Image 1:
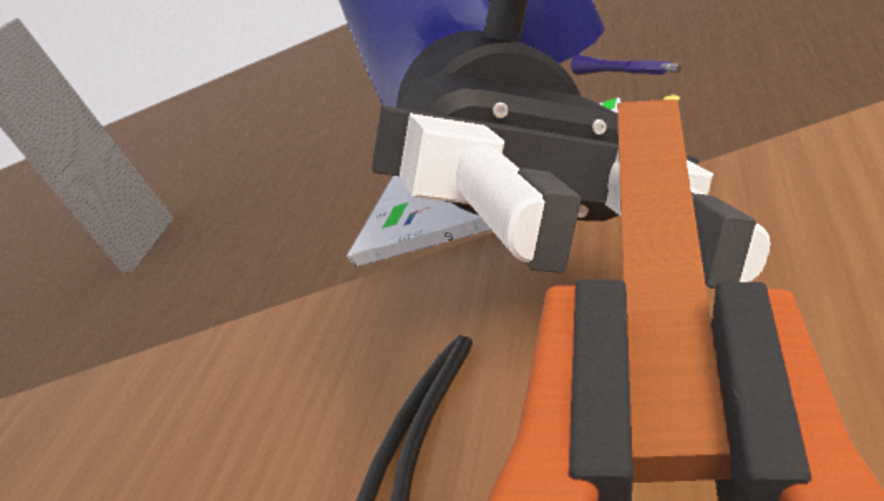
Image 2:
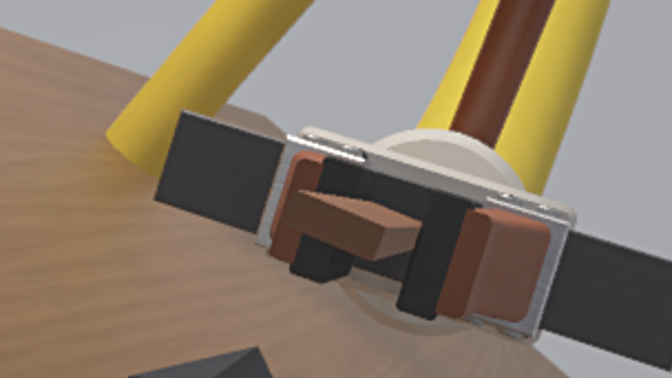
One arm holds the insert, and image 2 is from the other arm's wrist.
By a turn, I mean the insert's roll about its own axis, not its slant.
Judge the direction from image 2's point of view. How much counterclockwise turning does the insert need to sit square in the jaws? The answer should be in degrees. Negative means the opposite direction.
4.8
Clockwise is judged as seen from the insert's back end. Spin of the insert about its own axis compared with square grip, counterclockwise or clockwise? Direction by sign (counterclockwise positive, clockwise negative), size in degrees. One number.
4.8
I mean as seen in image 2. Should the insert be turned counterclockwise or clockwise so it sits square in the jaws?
Counterclockwise
